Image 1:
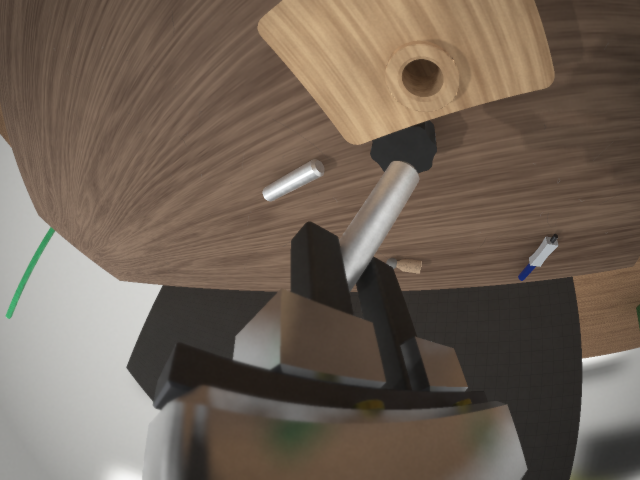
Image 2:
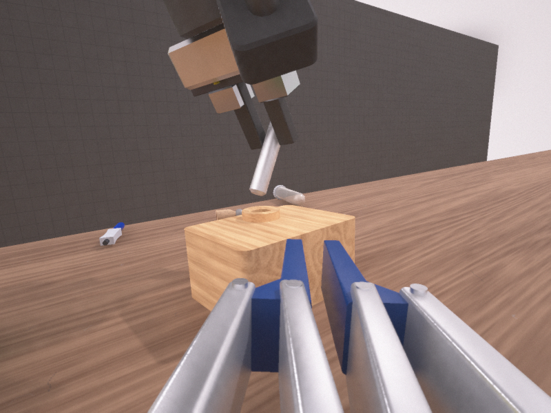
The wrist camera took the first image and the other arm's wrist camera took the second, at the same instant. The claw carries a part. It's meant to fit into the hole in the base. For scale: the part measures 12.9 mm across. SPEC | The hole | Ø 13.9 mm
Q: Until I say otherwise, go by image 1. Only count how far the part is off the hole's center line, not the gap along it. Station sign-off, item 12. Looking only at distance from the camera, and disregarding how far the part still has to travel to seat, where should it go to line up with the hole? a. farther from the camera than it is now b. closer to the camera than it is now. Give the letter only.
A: b
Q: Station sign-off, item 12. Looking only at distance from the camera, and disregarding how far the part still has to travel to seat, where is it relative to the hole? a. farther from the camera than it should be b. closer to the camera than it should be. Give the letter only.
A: a
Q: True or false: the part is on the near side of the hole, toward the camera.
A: False
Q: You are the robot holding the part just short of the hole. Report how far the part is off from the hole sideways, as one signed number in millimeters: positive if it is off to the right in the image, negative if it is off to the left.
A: -6.3 mm
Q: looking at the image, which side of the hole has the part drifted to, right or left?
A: left
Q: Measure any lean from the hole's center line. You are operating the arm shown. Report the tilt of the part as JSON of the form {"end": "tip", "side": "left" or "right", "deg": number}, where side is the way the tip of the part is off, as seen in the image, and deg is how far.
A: {"end": "tip", "side": "right", "deg": 23.7}
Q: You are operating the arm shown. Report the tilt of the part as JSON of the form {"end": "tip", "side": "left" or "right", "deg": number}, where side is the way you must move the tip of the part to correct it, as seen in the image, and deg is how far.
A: {"end": "tip", "side": "left", "deg": 23.7}
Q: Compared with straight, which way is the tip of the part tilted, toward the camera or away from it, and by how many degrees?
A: Toward the camera, 13.9°
